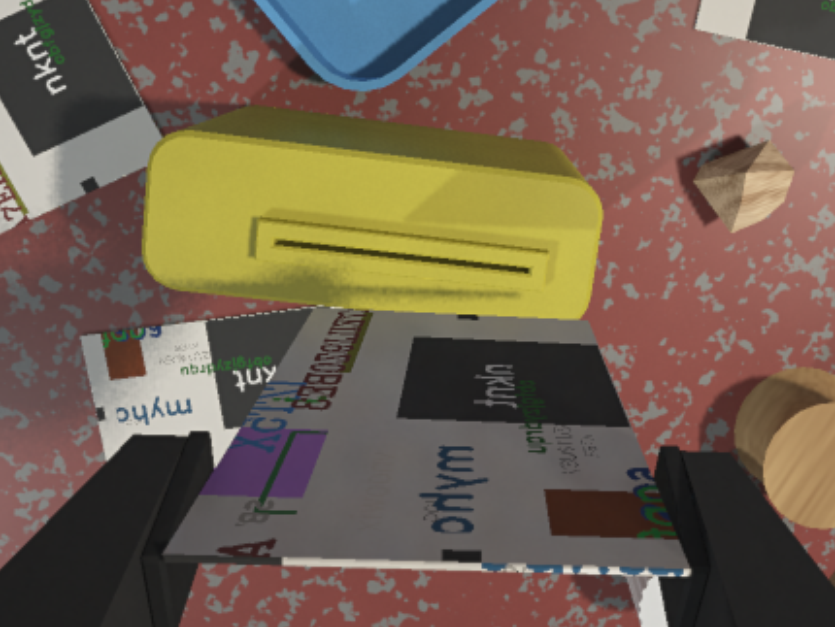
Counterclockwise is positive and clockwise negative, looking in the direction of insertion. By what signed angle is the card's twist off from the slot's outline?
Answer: +3.9°
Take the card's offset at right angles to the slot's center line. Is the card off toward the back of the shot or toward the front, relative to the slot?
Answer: Toward the back
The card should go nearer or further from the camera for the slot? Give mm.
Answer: Nearer, 6.3 mm.
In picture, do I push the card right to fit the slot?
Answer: No
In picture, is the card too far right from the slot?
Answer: Yes
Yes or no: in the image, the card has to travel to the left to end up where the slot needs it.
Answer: Yes
